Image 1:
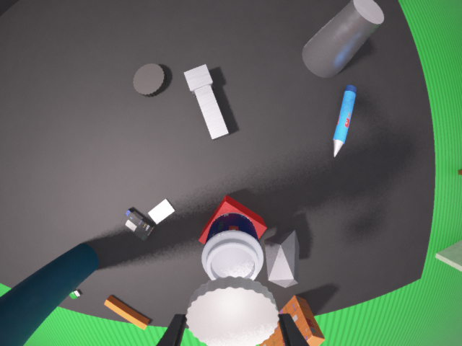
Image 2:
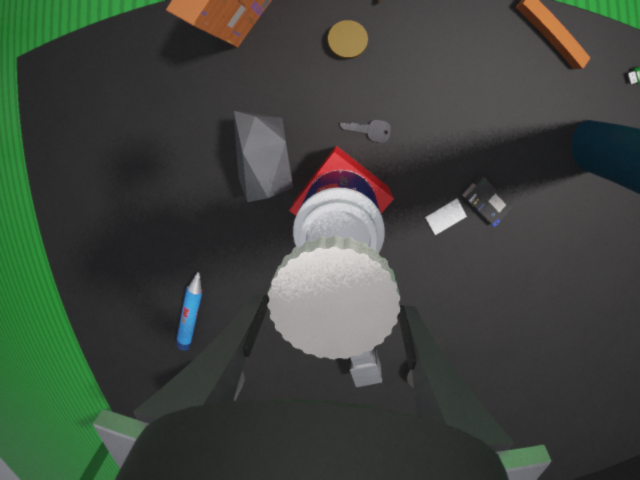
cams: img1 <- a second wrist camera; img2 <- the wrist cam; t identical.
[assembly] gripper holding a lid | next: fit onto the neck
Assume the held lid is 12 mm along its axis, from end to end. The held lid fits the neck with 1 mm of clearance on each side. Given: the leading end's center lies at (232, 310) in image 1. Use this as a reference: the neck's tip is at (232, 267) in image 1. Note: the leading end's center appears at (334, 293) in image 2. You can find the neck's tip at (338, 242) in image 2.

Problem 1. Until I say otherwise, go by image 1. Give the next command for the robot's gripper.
It's lined up and straight, so slide it straight on.
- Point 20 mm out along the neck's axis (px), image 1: (232, 279)
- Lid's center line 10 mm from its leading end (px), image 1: (232, 321)
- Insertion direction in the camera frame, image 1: [0.00, -0.08, 1.00]
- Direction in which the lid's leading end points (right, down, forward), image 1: [-0.01, -0.08, 1.00]
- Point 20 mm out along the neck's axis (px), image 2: (336, 256)
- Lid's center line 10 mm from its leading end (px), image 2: (333, 306)
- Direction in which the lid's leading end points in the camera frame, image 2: [0.07, -0.36, 0.93]
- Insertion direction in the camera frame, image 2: [0.07, -0.36, 0.93]
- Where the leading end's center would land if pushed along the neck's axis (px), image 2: (338, 242)
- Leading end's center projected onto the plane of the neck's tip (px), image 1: (232, 267)

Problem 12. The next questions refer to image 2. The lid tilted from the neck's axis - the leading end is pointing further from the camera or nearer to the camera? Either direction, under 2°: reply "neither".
neither
